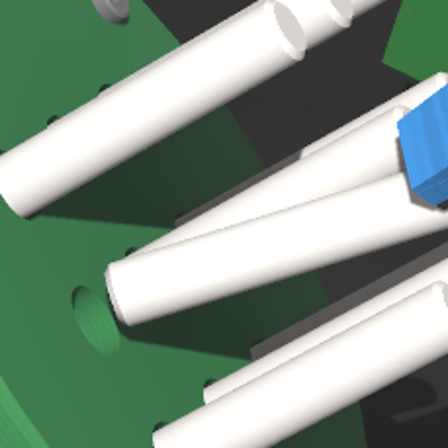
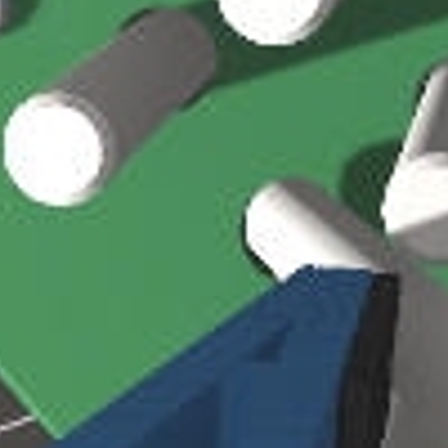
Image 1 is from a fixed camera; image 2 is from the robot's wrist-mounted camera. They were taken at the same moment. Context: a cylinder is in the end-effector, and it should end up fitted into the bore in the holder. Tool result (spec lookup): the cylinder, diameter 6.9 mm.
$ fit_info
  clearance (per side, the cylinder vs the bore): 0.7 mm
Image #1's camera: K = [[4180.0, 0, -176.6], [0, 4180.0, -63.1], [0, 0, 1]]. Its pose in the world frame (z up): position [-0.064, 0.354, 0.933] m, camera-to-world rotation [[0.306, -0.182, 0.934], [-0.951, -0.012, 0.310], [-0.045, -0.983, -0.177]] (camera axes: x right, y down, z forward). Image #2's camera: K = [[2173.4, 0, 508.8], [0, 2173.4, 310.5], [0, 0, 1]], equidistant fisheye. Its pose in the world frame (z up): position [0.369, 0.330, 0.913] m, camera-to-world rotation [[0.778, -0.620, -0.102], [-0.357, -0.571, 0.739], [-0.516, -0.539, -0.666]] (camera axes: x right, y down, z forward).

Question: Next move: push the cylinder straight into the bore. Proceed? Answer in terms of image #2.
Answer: Not yet. Swing the cylinder's tail end 21.3 degrees left, pivoting on its tip. Shift the cylinder 1.6 mm down in the image. Then guide it straight in.
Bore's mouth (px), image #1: (95, 321)
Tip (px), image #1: (113, 297)
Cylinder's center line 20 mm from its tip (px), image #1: (297, 239)
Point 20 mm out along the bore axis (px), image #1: (251, 235)
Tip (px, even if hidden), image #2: (288, 220)
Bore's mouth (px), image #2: (293, 232)
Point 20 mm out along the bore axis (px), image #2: (257, 301)
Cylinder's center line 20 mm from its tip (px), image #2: (363, 287)
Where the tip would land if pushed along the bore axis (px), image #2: (293, 212)
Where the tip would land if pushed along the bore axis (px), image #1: (92, 308)

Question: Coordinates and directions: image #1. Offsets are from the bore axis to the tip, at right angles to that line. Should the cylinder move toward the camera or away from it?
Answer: toward

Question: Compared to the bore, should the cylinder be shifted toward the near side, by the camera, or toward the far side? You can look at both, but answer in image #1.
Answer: Toward the near side, 0.8 mm.
